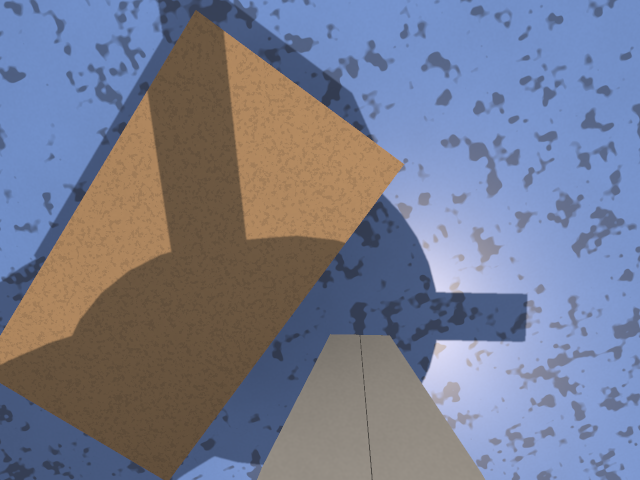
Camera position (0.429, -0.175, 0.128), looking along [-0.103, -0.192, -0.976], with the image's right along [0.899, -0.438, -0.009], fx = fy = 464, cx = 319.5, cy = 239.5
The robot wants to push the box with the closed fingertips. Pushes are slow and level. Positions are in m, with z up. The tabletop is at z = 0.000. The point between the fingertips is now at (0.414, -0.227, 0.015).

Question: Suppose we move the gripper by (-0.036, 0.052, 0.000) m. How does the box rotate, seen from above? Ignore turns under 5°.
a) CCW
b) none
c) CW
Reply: c
